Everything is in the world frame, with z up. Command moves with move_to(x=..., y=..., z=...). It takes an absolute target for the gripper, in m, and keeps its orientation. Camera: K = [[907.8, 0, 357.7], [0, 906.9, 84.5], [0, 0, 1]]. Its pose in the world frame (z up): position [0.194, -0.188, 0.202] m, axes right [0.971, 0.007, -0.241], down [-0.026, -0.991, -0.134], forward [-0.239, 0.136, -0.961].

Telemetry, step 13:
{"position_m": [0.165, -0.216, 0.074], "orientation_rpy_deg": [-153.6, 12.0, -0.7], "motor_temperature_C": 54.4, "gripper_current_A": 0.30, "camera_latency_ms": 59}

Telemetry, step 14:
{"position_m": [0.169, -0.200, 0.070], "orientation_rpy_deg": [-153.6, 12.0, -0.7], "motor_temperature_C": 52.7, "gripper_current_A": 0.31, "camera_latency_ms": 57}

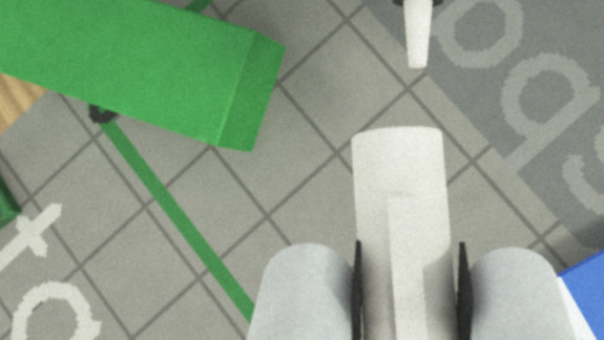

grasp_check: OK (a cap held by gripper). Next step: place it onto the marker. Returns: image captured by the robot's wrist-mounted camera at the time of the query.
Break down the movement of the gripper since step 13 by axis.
[0.004, 0.016, -0.004]

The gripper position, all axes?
[0.169, -0.200, 0.070]

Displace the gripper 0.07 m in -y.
move_to(x=0.169, y=-0.270, z=0.070)

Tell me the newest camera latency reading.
57 ms
